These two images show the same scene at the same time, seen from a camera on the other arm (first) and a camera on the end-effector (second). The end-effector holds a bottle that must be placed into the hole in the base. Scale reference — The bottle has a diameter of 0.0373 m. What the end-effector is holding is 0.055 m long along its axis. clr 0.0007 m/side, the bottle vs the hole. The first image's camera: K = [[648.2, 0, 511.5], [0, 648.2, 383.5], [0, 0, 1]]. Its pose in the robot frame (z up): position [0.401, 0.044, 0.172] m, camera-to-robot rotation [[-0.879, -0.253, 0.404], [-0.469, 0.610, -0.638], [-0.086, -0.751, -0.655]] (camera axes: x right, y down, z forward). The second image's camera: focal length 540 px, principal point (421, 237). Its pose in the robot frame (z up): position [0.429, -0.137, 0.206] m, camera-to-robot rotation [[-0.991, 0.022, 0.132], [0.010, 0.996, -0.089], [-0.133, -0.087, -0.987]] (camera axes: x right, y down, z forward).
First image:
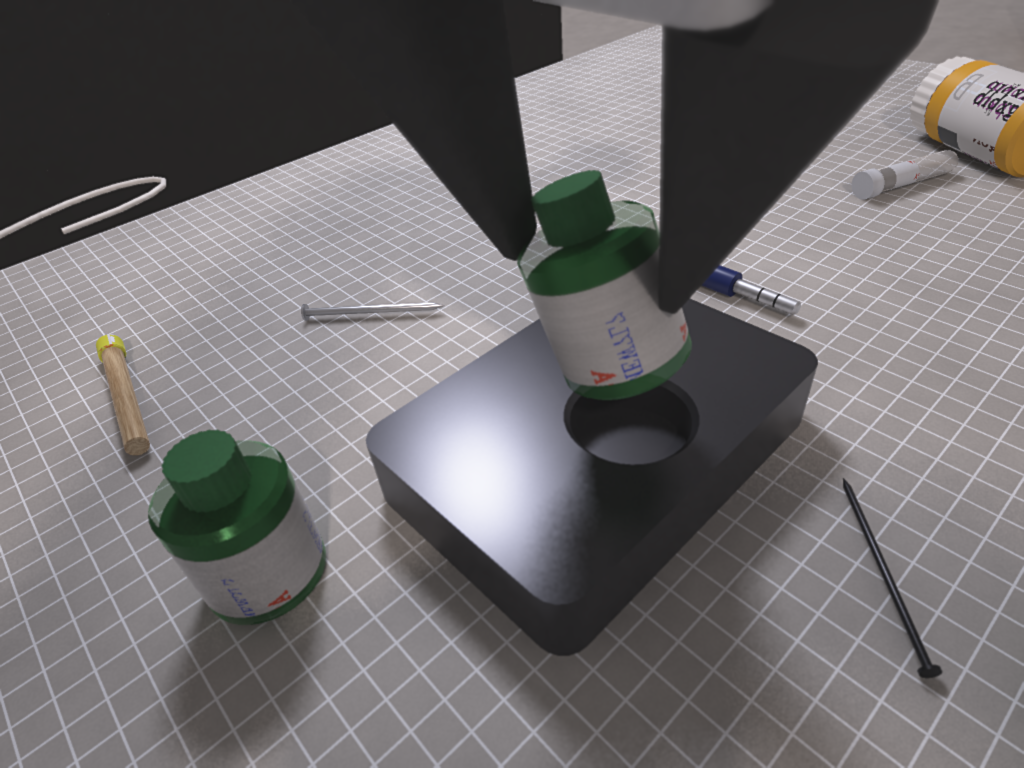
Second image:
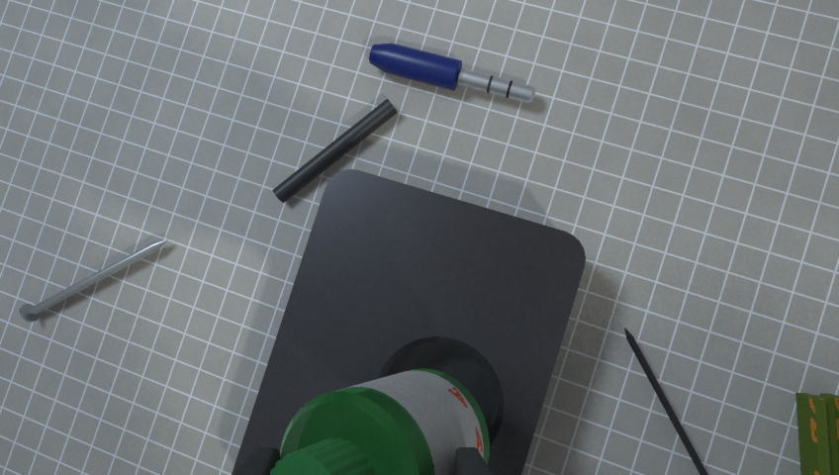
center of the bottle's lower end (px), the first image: (628, 364)
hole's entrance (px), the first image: (630, 414)
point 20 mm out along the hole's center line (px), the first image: (632, 366)
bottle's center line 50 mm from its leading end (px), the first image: (571, 204)
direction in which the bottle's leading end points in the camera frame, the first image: [0.37, 0.80, 0.47]
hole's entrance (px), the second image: (437, 402)
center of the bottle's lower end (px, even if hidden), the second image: (429, 434)
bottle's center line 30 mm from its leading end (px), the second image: (371, 465)
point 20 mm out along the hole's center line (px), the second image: (430, 417)
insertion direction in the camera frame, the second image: [0.13, 0.09, 0.99]
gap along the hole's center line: 23.7 mm
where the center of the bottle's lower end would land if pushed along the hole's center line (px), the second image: (438, 415)
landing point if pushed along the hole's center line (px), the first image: (626, 422)
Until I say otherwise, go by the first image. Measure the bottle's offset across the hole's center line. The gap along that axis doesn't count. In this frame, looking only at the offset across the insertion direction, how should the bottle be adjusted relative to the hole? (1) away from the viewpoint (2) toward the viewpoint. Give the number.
1
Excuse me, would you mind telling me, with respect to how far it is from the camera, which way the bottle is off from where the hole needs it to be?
Too near the camera
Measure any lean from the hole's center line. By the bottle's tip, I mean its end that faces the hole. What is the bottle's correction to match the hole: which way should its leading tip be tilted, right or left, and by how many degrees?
Left, 19 degrees
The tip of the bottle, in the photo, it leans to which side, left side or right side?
right
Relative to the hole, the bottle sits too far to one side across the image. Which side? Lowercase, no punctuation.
left
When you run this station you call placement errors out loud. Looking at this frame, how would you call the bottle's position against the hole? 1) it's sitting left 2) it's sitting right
1
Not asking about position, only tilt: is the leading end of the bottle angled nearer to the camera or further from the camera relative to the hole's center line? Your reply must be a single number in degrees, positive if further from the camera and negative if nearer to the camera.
-7
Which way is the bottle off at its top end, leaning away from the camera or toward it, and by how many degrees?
Away from the camera, 7°
